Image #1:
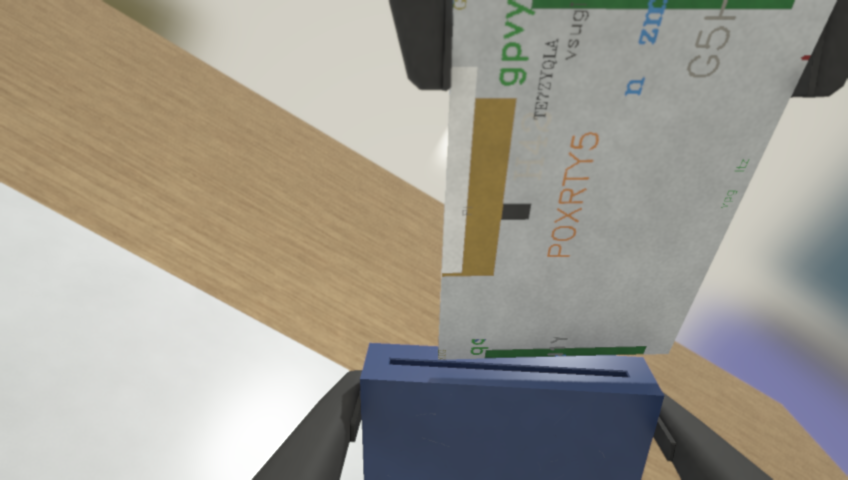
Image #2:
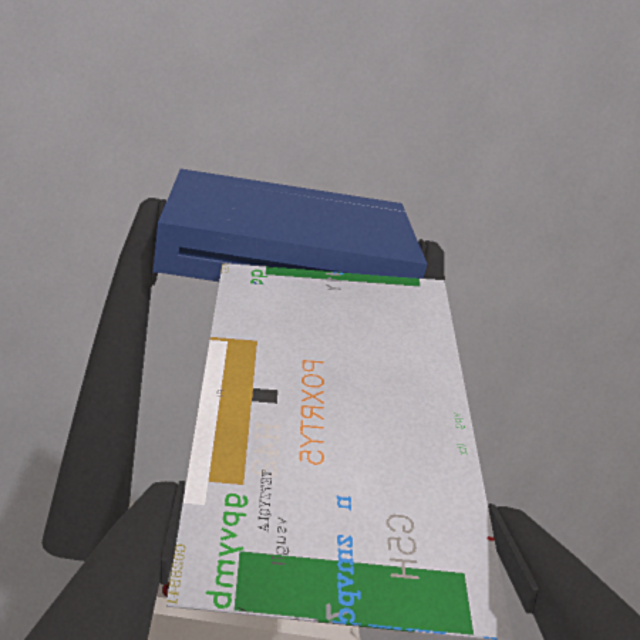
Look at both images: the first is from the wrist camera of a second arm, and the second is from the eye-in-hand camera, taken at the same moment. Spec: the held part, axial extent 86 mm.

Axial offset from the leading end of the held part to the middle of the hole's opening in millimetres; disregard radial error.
2.6 mm
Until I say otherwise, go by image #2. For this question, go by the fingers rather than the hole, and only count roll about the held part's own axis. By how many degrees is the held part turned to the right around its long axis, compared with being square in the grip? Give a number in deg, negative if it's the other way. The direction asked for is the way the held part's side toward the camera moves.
0
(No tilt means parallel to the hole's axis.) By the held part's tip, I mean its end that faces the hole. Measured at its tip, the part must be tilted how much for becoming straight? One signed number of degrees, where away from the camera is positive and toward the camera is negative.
+14°
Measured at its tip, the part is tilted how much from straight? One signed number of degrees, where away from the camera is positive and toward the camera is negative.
-14°
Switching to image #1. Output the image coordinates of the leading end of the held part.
[553, 355]
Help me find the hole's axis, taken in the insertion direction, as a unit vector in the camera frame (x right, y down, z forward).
[-0.02, 0.91, 0.41]
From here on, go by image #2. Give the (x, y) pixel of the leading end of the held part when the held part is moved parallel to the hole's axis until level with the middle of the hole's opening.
[331, 268]
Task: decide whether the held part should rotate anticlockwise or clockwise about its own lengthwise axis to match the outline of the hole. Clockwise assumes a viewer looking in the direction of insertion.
clockwise
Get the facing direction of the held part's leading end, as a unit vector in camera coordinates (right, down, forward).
[0.09, -0.66, 0.74]
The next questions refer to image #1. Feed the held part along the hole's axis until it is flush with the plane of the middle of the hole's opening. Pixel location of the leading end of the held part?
[552, 364]
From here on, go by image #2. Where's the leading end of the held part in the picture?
[332, 272]
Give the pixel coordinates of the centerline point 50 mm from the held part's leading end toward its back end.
[334, 437]
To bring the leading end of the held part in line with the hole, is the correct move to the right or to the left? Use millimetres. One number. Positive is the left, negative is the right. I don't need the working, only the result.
10.7
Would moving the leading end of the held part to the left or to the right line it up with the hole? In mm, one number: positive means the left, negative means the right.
10.7
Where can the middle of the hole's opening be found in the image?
[288, 268]
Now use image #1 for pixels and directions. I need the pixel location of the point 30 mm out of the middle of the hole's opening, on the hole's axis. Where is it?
[520, 250]
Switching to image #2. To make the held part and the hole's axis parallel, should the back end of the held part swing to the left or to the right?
right
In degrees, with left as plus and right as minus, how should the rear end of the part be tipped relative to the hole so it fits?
-3°
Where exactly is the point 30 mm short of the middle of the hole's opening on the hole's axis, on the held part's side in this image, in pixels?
[288, 329]
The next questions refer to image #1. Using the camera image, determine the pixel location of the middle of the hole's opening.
[507, 367]
